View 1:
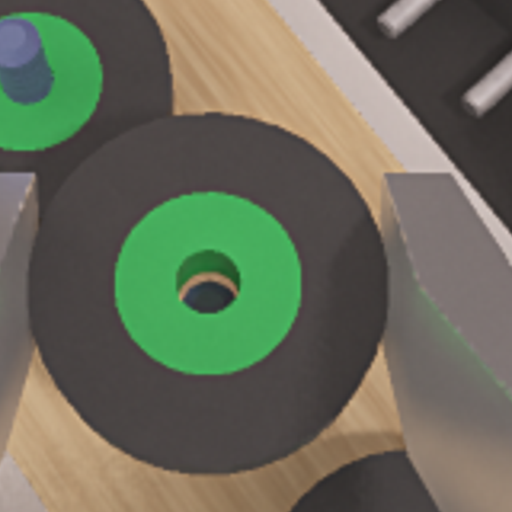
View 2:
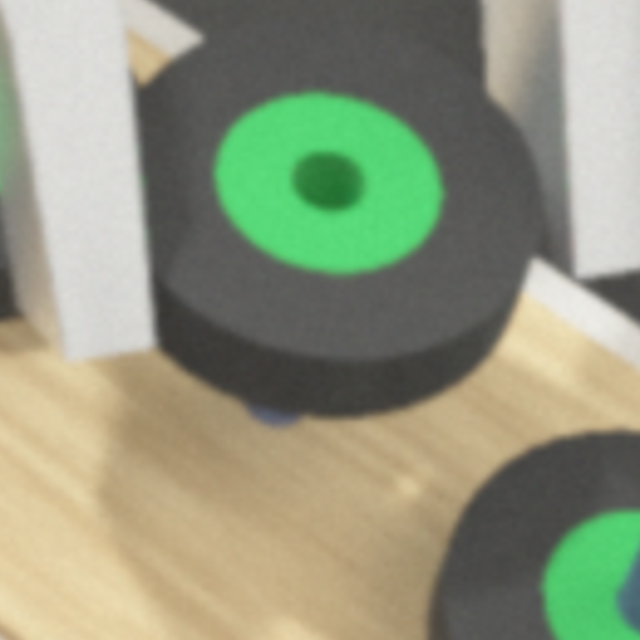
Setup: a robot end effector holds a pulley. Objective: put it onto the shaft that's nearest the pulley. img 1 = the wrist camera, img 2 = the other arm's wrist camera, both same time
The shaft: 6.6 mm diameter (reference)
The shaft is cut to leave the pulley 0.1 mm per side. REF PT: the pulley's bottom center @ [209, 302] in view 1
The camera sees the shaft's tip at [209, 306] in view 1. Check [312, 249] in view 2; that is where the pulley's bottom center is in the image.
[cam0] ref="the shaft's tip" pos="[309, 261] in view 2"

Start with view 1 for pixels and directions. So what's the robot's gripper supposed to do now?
It's lined up and straight, so slide it straight on.
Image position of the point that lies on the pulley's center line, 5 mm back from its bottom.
[208, 292]
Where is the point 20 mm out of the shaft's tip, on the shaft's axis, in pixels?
[207, 261]
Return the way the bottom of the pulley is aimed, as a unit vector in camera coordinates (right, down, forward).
[0.00, 0.32, 0.95]
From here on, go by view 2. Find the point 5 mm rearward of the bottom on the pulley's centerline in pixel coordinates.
[320, 215]
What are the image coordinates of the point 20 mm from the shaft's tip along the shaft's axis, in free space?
[343, 121]
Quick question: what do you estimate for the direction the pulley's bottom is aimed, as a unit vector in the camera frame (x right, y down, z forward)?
[-0.09, 0.62, 0.78]
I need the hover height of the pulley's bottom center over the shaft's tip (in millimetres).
2
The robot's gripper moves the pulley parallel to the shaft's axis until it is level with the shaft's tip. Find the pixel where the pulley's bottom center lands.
[309, 261]
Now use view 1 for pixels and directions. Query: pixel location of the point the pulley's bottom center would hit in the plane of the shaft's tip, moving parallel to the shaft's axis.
[209, 306]
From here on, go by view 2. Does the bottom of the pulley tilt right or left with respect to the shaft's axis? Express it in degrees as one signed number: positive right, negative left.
0
